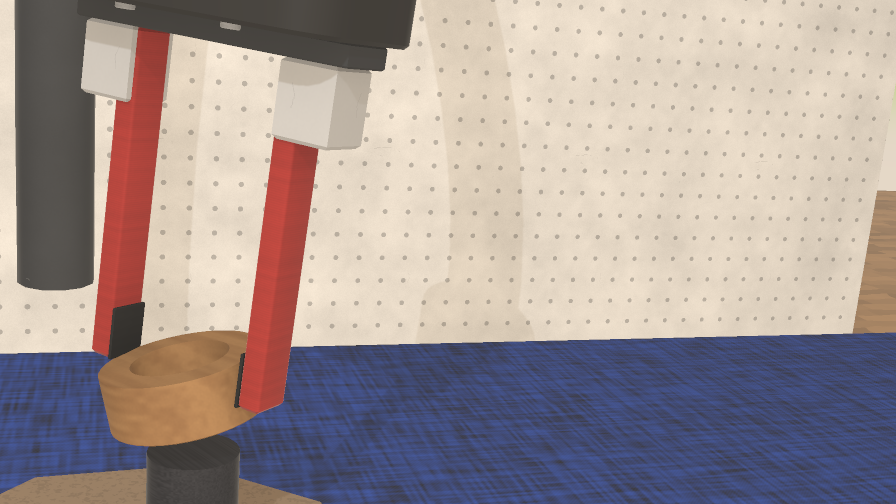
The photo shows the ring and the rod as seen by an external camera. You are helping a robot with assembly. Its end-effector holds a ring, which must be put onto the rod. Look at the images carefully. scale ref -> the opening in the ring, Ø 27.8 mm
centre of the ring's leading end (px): (191, 412)
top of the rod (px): (193, 450)
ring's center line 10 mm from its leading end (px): (184, 379)
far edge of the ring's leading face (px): (192, 386)
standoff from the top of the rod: 10.0 mm
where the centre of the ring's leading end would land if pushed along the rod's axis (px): (190, 444)
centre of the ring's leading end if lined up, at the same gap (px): (194, 417)
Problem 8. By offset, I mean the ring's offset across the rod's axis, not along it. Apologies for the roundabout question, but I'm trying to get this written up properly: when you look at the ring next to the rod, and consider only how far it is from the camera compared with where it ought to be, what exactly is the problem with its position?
It's too far from the camera
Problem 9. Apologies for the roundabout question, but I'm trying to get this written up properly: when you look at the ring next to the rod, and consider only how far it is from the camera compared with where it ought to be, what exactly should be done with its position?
Move it closer to the camera
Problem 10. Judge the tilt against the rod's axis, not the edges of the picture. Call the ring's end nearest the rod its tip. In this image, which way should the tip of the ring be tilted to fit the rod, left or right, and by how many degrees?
Left, 12.2 degrees
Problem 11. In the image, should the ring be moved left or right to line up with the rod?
Right
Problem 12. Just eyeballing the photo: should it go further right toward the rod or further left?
It should go further right.
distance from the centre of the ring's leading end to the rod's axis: 4.3 mm
